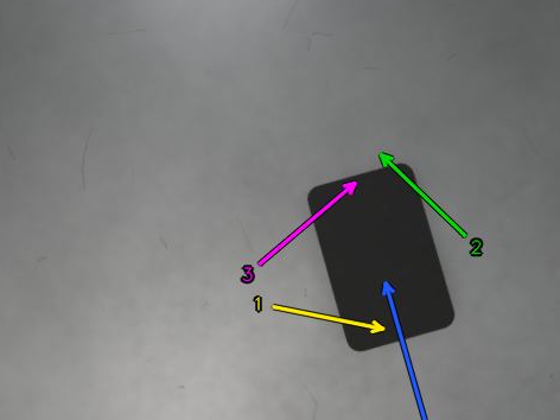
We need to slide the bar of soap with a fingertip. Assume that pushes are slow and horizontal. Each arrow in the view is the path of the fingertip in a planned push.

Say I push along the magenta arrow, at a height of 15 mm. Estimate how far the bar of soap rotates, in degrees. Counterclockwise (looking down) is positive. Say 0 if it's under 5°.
-34
